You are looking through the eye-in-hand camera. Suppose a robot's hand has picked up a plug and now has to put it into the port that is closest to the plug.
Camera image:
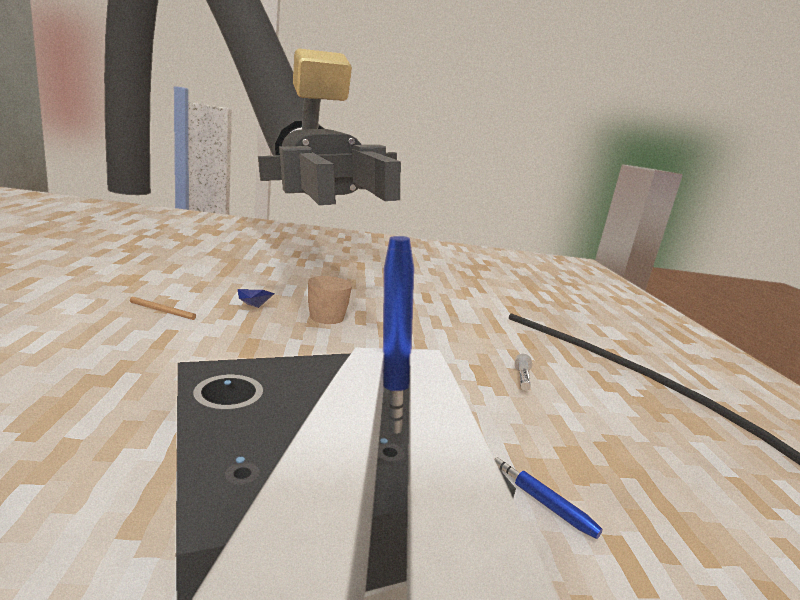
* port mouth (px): (390, 452)
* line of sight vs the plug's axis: 55°
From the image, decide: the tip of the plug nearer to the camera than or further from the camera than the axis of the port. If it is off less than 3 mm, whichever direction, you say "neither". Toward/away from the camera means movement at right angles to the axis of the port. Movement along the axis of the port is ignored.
nearer
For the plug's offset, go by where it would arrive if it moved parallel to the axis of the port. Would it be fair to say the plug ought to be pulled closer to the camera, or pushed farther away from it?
pushed
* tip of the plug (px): (395, 431)
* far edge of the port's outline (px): (390, 447)
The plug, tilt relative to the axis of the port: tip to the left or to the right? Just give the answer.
right
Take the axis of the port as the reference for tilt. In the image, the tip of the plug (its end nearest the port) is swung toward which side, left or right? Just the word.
right
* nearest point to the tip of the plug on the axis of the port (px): (395, 420)
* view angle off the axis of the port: 54°
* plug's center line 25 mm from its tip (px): (397, 344)
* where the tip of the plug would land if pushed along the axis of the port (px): (390, 463)
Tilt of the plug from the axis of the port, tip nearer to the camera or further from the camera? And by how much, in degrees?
1° further
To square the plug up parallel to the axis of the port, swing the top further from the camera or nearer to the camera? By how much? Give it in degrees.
1° further
